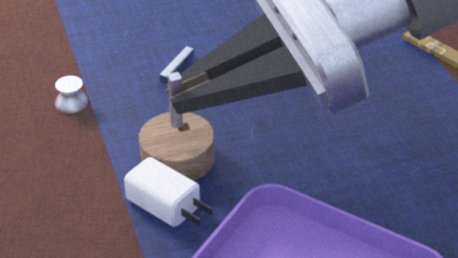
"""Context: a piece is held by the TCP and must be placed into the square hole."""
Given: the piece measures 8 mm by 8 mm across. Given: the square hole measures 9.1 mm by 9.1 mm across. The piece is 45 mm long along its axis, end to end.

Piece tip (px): [176, 124]
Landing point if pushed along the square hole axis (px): [177, 139]
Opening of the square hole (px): [183, 127]
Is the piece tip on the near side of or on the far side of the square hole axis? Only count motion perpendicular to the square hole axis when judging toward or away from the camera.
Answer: Near side
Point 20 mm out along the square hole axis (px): [182, 106]
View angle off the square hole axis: 49°
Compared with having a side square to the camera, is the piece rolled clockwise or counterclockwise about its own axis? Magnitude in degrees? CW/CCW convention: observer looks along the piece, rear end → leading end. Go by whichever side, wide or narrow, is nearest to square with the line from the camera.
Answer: Can't tell exactly from this view: probably between 4° counterclockwise and 38° counterclockwise. A closer look or another angle would help.
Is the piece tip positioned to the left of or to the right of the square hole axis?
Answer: Left
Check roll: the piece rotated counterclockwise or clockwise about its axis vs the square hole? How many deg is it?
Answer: Can't tell exactly from this view: somewhere between 27° clockwise and 7° counterclockwise. I'd look again from closer, or from another side.
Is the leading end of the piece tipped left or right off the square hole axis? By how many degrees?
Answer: 0°
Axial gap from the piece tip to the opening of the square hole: 14.6 mm
